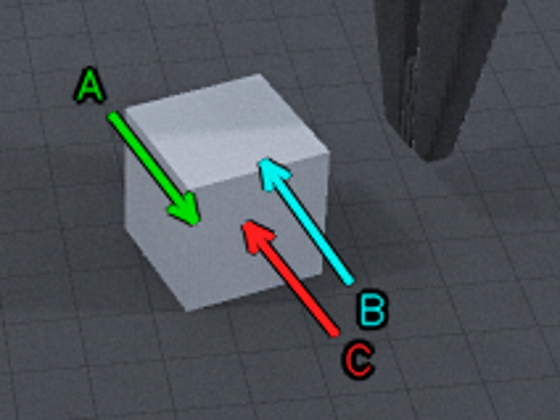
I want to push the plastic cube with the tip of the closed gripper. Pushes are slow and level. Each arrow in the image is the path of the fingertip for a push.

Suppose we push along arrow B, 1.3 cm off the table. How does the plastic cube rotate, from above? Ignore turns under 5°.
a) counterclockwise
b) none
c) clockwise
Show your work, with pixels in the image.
The push goes from [349, 280] to [265, 164].
In the image, it goes mostly up.
The center of mass is at [223, 191]. Projected to the push's height, it's at [224, 184].
The push's line passes right of the center of mass.
Pushing up, right of the center of mass, turns it counterclockwise.
Answer: a
